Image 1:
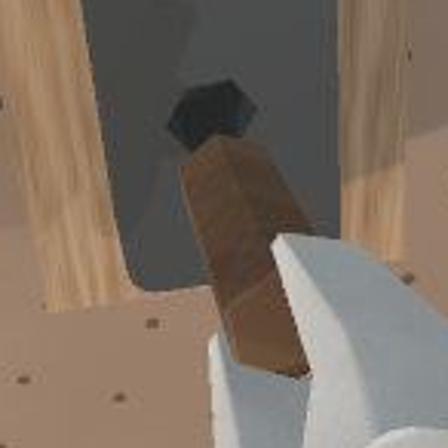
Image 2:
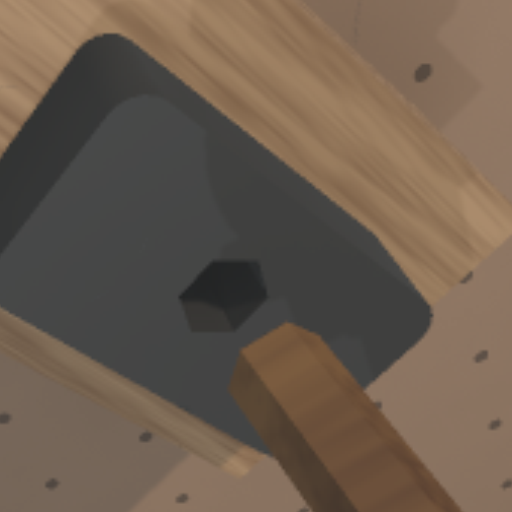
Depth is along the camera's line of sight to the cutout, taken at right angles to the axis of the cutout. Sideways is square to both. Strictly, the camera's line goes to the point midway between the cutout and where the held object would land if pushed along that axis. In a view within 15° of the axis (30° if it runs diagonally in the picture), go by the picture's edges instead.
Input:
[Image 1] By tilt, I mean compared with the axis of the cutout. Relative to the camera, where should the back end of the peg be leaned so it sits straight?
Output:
Away from the camera

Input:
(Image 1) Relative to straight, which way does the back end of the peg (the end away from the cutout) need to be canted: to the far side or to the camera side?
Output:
Far side

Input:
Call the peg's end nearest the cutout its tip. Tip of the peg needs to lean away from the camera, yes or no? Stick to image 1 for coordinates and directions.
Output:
No

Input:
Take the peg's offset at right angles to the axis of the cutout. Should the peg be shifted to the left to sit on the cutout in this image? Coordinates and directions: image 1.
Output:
No

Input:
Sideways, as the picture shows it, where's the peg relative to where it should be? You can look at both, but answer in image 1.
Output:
Too far left

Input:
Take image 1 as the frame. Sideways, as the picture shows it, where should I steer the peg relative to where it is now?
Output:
Further right
